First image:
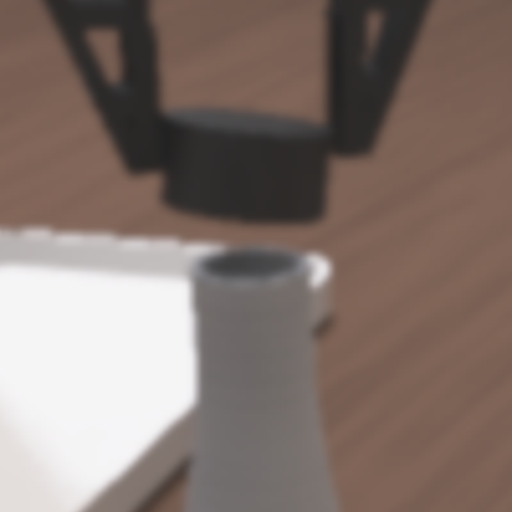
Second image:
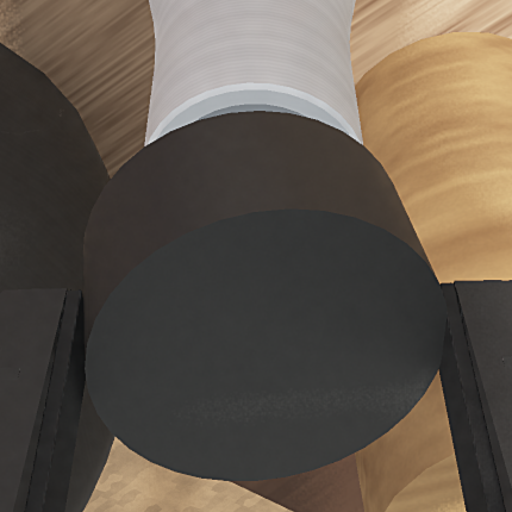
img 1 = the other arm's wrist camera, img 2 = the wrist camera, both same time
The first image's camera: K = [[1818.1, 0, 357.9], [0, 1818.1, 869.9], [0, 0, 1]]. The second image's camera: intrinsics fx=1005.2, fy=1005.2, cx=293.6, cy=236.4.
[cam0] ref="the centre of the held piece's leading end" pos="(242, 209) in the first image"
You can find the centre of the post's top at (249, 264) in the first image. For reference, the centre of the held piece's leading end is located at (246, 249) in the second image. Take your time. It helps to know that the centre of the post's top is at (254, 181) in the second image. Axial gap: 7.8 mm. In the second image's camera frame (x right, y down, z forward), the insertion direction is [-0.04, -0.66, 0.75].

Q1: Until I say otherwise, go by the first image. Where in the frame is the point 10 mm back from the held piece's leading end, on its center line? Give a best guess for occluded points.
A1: (248, 135)
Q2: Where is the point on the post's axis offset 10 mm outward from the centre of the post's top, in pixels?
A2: (246, 193)
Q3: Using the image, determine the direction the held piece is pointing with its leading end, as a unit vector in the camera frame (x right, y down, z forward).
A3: [-0.10, 0.87, 0.48]
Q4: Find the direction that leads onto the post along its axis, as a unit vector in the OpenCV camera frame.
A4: [0.01, 0.82, 0.57]
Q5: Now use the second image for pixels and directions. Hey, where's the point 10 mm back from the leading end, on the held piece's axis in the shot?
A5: (267, 339)
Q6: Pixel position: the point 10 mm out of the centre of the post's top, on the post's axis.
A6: (255, 266)
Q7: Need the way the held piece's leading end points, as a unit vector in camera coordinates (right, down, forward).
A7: [-0.18, -0.59, 0.79]
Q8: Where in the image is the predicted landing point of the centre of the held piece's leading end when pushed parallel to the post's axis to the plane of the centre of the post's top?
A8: (246, 184)
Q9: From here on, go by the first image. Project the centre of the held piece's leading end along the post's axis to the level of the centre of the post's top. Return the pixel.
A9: (245, 265)
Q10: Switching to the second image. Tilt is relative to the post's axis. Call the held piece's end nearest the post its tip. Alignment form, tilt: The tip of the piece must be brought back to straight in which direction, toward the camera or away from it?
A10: The tip must be brought back 4° toward the camera.
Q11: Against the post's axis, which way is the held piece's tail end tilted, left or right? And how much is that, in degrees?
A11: right, 8°
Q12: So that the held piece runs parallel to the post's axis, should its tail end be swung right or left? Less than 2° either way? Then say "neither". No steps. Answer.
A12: left
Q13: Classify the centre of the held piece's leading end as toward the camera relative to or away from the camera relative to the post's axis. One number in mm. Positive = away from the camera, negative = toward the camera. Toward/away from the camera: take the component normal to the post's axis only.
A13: 0
